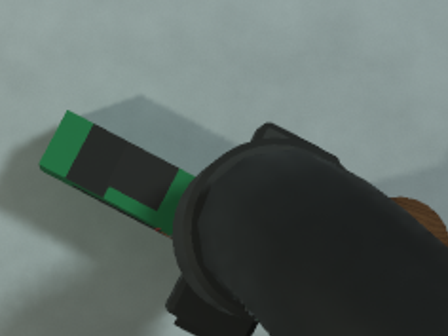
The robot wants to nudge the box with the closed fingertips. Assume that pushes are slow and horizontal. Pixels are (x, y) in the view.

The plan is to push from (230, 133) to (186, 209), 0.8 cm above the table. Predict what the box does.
It slides, and turns clockwise by about 30° (seen from above).

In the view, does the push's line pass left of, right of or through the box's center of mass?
Right of it

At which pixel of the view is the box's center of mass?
(125, 178)

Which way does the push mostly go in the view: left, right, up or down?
down
